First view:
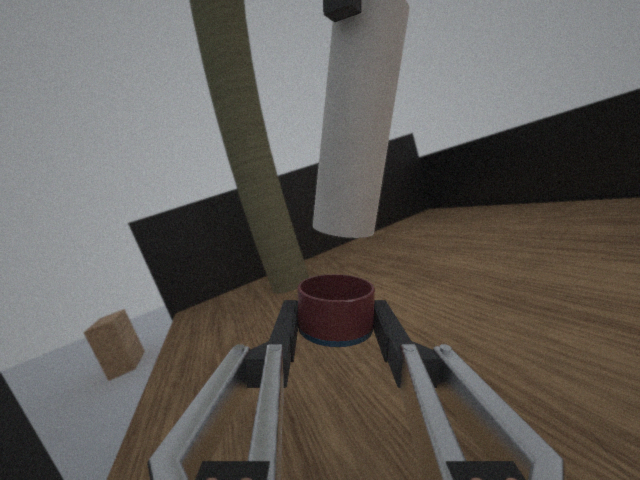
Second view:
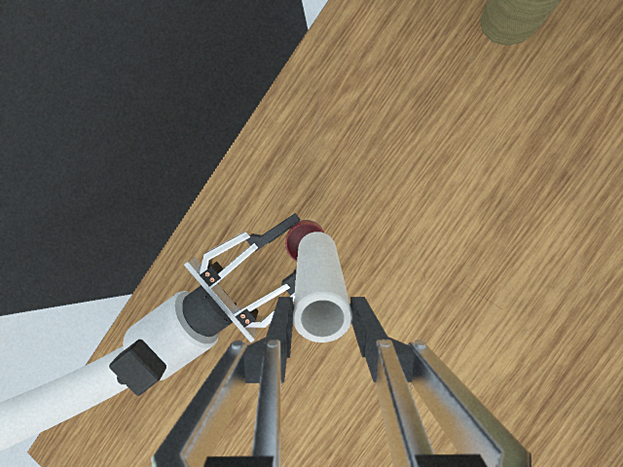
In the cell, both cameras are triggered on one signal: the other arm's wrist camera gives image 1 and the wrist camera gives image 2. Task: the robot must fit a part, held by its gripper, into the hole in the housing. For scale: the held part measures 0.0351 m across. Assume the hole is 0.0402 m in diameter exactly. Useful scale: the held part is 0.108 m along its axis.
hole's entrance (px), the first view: [335, 286]
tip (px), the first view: [343, 228]
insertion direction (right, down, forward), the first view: [0.00, 0.98, 0.21]
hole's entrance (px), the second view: [306, 244]
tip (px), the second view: [317, 249]
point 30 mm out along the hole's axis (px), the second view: [306, 251]
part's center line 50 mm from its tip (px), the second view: [319, 273]
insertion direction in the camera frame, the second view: [-0.01, -0.21, 0.98]
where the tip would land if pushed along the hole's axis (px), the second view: [316, 242]
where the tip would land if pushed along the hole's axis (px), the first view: [342, 280]

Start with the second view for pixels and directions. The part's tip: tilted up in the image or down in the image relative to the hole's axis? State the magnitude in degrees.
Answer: up, 7°

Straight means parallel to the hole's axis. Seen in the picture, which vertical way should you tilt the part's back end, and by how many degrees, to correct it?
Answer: Up, 7°

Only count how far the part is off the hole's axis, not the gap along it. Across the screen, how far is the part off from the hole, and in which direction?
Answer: 10.1 mm to the right

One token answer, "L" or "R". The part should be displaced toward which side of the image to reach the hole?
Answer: L

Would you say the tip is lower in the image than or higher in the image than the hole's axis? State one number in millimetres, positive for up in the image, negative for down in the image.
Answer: 2.1

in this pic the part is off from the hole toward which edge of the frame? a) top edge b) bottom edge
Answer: a
